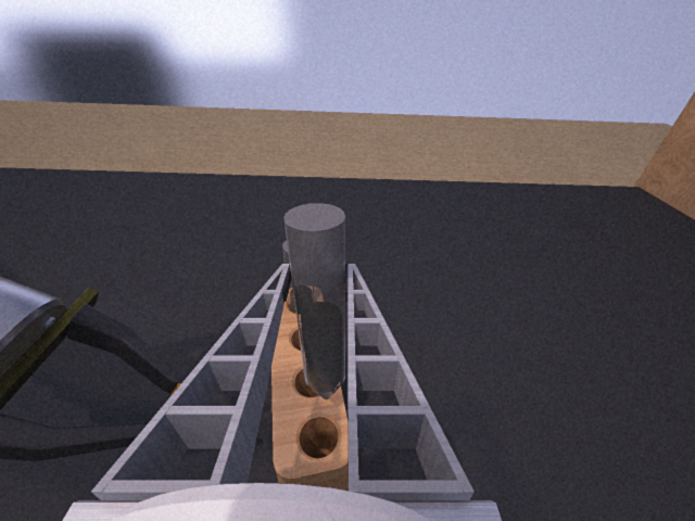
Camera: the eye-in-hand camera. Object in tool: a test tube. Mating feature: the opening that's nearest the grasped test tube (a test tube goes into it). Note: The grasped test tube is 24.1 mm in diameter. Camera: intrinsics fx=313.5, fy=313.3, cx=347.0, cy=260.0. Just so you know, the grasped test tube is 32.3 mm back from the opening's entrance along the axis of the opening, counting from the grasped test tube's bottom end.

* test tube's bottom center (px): (326, 395)
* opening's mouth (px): (318, 435)
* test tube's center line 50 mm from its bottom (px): (323, 340)
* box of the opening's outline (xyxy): [299, 415, 338, 457]
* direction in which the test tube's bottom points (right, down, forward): [0.00, 0.82, 0.57]
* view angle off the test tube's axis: 32°
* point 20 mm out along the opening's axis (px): (318, 421)
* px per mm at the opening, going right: 1.5
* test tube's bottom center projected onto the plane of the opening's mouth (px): (326, 419)
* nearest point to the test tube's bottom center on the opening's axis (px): (317, 411)
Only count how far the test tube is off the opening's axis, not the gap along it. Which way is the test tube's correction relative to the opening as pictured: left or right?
Left
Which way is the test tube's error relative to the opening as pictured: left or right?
Right
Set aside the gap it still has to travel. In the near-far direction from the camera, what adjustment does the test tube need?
Move it nearer the camera.
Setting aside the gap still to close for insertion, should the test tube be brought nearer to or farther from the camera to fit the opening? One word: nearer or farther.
nearer
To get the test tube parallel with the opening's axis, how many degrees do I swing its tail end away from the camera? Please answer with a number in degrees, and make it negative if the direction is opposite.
-4
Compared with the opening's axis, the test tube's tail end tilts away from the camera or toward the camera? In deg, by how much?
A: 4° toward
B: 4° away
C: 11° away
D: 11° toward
B
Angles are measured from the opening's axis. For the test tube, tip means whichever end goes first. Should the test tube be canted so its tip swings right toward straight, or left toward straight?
Left
